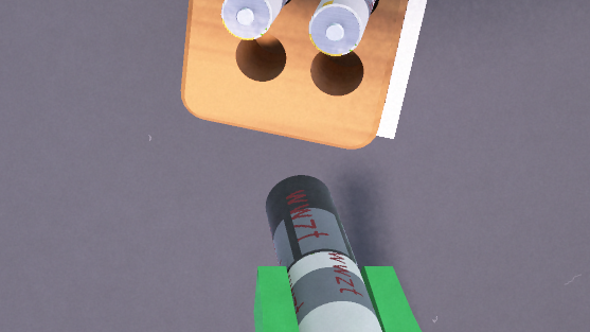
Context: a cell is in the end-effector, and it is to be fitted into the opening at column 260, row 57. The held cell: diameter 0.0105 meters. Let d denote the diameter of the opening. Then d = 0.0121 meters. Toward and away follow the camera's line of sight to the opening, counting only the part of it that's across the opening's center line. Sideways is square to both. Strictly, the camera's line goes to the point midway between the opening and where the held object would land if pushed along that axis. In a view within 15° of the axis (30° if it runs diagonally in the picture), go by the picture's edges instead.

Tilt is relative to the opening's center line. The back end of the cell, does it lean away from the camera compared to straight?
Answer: No

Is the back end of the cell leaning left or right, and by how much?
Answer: Right, 17°

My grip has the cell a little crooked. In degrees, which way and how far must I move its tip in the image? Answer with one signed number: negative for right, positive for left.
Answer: -17°

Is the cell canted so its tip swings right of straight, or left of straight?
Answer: Left

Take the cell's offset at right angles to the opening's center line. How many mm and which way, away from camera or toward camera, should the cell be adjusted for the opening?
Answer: 11 mm away from the camera.

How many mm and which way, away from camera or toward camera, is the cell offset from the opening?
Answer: 11 mm toward the camera.

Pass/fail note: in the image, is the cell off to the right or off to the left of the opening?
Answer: Off to the right

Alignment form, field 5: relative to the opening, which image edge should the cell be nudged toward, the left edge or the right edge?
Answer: Left edge

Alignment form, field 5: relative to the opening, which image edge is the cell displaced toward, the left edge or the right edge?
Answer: Right edge
